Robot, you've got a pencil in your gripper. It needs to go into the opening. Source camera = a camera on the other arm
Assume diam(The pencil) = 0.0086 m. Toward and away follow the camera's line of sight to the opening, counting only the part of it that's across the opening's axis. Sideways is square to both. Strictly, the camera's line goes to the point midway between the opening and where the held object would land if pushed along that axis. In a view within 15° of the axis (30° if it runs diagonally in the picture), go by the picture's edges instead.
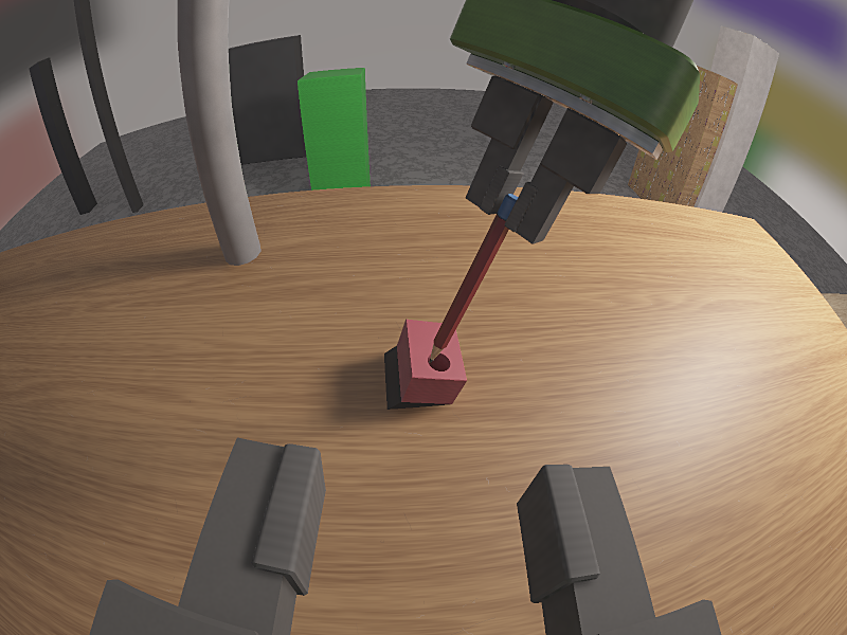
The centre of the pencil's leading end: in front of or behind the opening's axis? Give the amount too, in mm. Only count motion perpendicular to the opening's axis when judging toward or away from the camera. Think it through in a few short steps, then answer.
Leading end at (429, 362), opening at (439, 361)
Gap along the axis ≈ 11.6 mm
Pushed straight in, it lands at (424, 373)
Its miss has a component of 16.6 px toward the viewer
Scale that way ≈ 1.17 px/mm
Offset = 16.6 / 1.17 = 14.2 mm
Answer: 14.2 mm in front

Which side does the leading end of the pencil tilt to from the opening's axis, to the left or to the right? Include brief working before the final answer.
Leading end at (429, 362)
50 mm back along its center line: (461, 301)
If it were straight, that would be at (456, 305)
The difference has a component of 3.4 px to the right
At about 1.9 px/mm, that's 3.4 / 1.9 = 1.8 mm
Its tail end leans asin(1.8 / 50) = 2° that way, so its leading end points to the left
Answer: Left

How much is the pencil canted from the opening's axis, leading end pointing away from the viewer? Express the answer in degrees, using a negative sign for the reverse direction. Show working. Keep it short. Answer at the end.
If it were straight, the pencil would be seen about 41° from end-on
It's seen about 47° from end-on
Its tail end leans 47 - 41 = 6° away from the viewer, so its leading end points toward the viewer
Answer: -6

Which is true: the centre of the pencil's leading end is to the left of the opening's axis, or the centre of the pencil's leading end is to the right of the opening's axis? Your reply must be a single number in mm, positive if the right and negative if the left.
-5.1
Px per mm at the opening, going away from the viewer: 1.1
